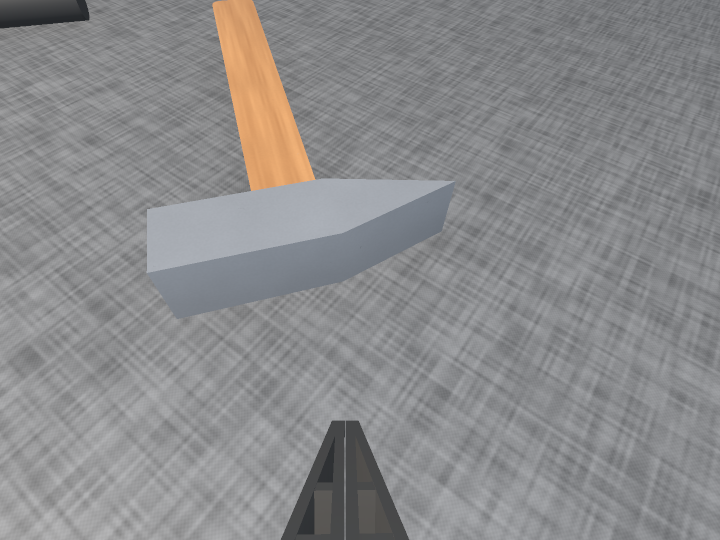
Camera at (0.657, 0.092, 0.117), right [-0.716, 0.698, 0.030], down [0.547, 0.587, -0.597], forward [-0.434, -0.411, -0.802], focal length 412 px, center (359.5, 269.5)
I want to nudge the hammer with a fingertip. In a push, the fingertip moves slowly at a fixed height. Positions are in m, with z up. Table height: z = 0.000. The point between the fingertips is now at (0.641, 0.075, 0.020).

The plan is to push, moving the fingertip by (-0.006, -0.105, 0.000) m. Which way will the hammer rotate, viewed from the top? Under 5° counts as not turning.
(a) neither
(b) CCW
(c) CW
c

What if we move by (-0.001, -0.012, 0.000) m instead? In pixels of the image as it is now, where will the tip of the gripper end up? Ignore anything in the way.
(315, 405)

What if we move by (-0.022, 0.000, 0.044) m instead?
(445, 275)

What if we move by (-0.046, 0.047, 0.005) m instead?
(649, 448)

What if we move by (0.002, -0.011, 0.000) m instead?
(305, 417)

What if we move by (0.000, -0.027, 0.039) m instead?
(239, 271)
